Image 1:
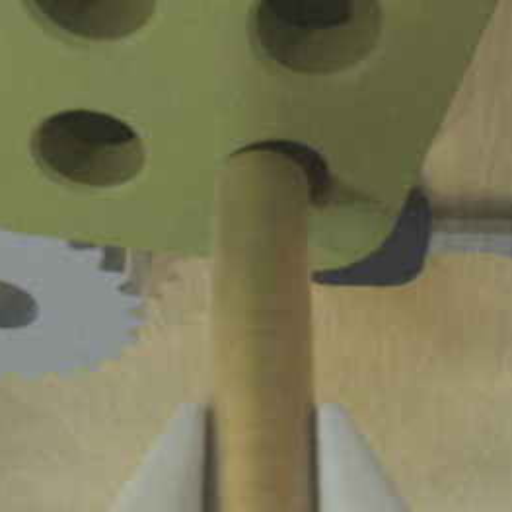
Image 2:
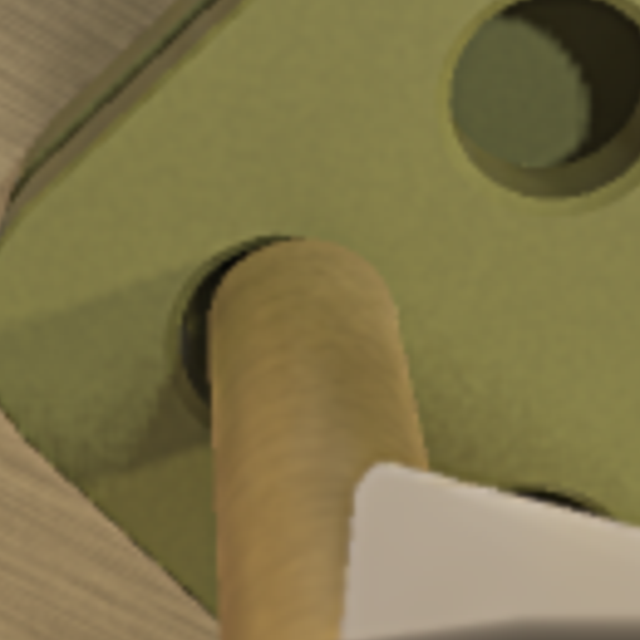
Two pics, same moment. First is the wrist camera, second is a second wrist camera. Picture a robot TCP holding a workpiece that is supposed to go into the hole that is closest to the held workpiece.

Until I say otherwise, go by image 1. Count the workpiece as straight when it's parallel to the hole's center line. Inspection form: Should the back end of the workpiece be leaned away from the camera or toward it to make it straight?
The back end should be leaned 5° away from the camera.
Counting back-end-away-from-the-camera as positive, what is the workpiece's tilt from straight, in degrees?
-5 degrees
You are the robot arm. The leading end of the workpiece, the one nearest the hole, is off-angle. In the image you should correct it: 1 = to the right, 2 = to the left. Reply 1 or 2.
1
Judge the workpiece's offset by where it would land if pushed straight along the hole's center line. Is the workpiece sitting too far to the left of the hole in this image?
Yes
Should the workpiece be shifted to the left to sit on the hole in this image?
No
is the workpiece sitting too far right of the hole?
no
